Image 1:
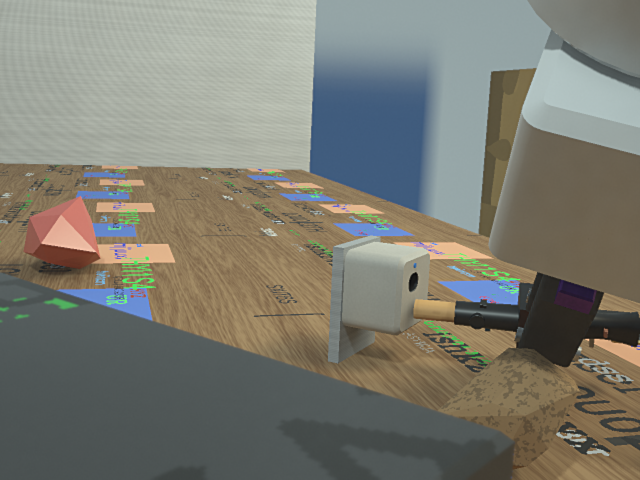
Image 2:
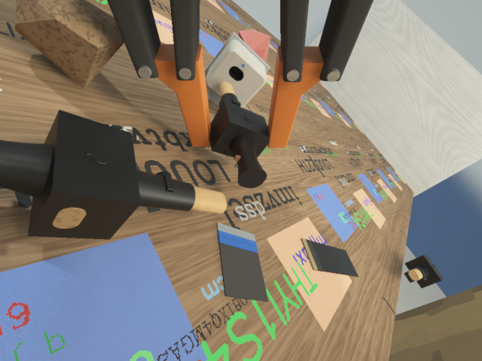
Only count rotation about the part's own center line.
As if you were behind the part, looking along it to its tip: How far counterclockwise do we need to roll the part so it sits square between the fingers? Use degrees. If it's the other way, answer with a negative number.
31

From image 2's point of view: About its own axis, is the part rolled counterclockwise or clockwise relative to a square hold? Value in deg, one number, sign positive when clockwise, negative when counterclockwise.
31

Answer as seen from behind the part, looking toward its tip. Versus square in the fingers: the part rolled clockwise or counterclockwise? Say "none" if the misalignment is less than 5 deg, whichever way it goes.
Clockwise

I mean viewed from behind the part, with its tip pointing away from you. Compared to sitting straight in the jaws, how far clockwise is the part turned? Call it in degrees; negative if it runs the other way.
31
